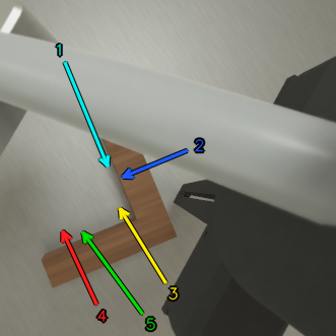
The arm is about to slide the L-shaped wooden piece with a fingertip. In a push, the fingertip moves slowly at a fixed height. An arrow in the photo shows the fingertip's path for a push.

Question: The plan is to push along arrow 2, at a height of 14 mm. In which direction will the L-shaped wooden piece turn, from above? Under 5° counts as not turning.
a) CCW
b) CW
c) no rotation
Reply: a

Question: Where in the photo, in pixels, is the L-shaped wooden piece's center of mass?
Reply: [117, 204]

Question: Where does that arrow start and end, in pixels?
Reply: From [186, 150] to [123, 176]
